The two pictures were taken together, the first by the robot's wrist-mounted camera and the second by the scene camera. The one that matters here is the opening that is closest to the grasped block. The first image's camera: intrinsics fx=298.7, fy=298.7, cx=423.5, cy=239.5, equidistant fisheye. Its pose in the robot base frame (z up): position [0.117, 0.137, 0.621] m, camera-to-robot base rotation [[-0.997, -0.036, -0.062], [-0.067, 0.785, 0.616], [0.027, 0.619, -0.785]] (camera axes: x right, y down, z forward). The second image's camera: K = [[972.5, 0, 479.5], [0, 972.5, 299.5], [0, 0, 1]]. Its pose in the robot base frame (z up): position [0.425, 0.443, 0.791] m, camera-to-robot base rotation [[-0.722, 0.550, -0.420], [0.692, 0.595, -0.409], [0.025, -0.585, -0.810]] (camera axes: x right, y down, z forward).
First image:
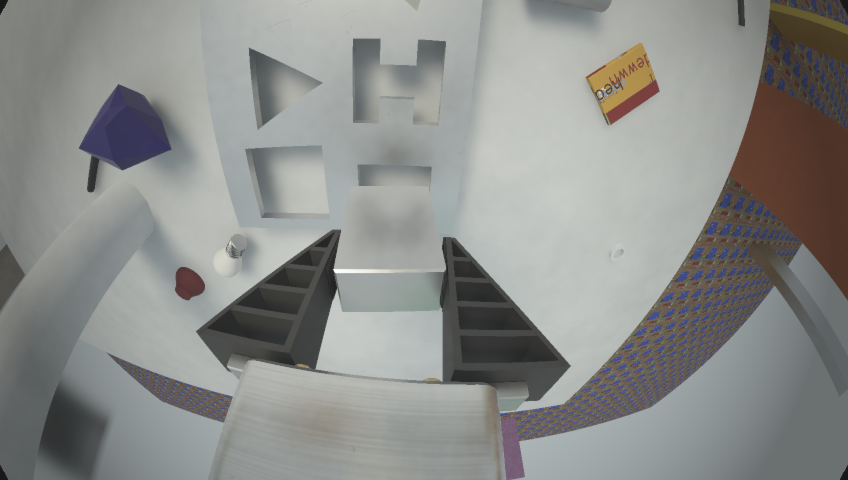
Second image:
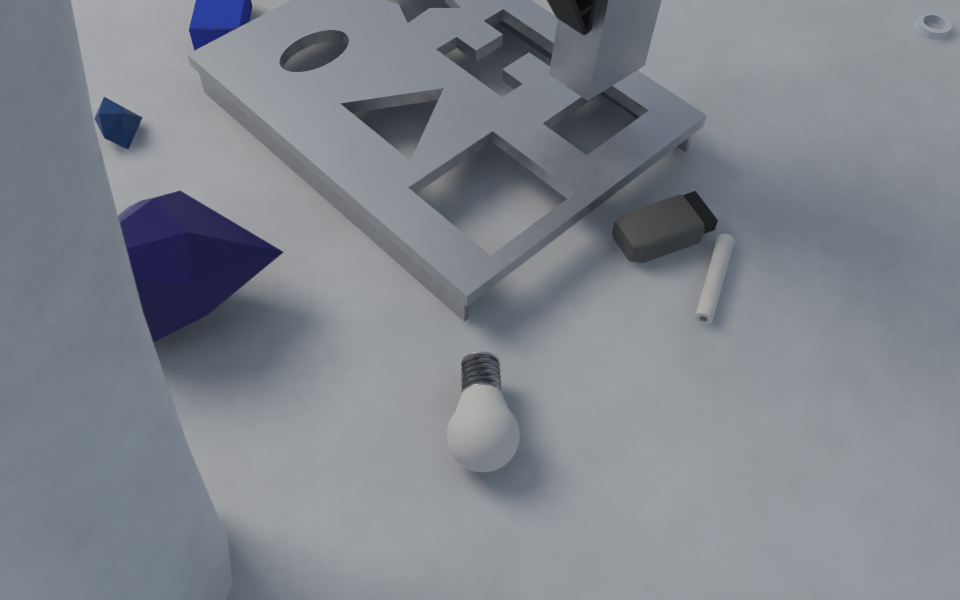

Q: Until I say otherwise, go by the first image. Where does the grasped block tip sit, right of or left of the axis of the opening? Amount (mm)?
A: 1.4 mm left
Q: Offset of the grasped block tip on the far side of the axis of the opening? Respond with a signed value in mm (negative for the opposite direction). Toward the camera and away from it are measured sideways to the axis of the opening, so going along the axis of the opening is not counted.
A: -3.0
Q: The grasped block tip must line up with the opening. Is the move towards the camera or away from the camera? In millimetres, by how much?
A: 3.0 mm away
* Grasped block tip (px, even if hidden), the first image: [389, 204]
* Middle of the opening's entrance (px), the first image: [394, 186]
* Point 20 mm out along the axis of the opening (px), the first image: [392, 202]
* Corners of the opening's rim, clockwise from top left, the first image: [357, 164], [432, 166], [428, 207], [359, 204]
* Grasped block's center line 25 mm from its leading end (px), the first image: [389, 231]
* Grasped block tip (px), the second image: [597, 71]
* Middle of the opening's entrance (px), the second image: [596, 116]
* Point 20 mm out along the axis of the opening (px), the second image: [601, 86]
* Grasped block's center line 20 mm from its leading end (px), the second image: [604, 36]
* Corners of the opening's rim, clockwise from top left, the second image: [542, 123], [605, 80], [648, 110], [586, 155]
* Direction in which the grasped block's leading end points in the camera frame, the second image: [-0.08, 0.62, 0.78]
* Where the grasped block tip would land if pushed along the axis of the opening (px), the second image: [590, 114]
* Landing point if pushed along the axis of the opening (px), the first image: [392, 181]
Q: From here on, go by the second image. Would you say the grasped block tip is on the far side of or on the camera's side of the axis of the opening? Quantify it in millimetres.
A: 0.9 mm to the far side
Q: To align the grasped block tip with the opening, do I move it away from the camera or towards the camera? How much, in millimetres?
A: 0.9 mm towards
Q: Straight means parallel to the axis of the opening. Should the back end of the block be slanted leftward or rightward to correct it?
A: It should be slanted leftward.
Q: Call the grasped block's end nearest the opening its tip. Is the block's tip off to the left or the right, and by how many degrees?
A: The left, 2°
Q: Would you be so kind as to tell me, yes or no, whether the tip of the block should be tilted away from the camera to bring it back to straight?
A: Yes
